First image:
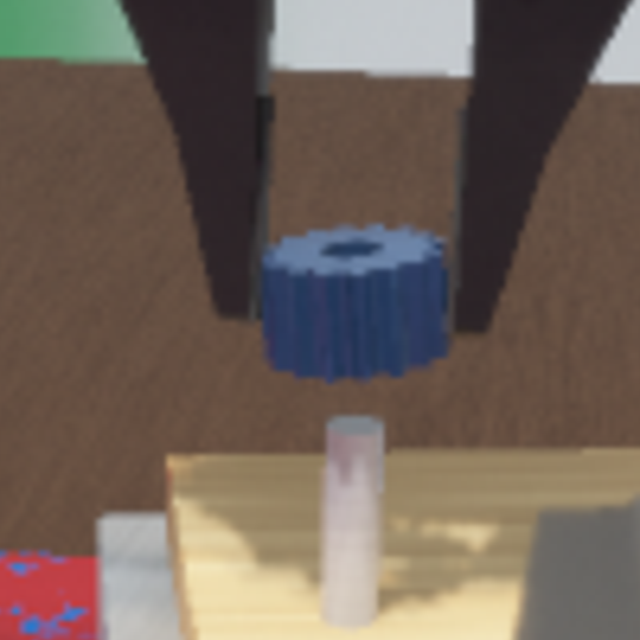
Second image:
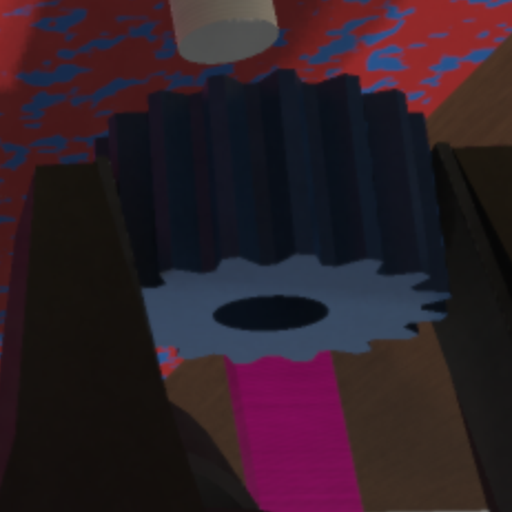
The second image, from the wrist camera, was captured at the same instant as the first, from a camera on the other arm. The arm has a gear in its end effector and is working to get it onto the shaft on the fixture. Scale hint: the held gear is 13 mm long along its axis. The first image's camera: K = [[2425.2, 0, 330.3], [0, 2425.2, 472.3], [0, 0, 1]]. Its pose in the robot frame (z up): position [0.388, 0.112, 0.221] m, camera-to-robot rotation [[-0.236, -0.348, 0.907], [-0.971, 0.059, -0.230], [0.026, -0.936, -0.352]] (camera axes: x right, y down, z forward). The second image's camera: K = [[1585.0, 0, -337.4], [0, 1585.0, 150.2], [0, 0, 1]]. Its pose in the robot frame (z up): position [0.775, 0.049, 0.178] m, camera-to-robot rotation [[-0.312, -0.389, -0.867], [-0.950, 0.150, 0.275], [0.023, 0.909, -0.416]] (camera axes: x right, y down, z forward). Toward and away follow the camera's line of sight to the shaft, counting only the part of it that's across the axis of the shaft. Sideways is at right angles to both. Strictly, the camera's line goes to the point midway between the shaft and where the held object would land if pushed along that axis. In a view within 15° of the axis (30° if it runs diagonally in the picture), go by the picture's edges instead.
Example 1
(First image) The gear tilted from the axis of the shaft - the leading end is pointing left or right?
right

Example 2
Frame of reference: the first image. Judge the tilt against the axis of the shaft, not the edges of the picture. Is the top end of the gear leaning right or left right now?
Left

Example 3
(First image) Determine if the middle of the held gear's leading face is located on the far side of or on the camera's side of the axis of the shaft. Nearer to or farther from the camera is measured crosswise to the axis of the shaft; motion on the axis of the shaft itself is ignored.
far side

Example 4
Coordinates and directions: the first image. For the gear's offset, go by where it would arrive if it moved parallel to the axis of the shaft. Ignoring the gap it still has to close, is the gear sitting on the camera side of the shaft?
No

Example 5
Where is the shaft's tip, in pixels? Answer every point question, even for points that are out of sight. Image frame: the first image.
[355, 425]

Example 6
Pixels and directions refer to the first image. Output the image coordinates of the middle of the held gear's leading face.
[358, 353]

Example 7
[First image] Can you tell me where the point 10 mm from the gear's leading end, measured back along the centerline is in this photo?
[352, 274]

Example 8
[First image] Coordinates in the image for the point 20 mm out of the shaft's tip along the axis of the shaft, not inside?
[360, 269]

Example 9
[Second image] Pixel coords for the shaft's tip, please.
[228, 41]

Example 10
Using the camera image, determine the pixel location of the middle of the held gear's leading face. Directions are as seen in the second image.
[254, 141]

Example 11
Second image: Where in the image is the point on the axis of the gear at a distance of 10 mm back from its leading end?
[266, 270]

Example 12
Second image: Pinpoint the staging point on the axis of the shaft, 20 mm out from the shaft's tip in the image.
[276, 290]

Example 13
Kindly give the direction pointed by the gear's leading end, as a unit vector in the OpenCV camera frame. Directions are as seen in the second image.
[0.07, -0.91, 0.42]

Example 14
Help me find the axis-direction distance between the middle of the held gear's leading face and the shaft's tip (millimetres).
8.9

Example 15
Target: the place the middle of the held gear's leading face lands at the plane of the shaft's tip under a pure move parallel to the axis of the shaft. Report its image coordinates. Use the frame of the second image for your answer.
[232, 33]

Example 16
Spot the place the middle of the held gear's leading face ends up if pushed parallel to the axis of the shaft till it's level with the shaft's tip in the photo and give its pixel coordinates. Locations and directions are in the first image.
[355, 422]
